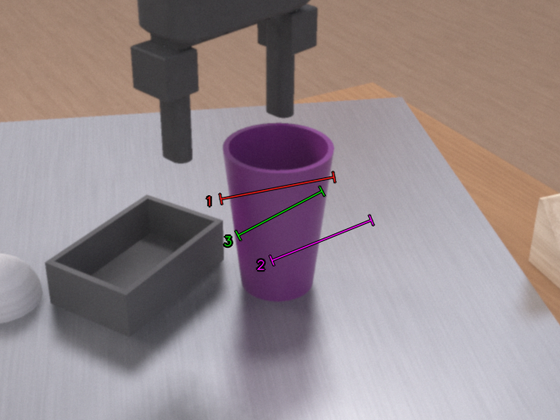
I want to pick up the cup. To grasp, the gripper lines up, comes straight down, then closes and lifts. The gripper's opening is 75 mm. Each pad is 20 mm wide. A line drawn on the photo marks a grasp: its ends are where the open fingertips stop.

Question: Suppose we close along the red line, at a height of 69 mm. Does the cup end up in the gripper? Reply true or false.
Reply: true
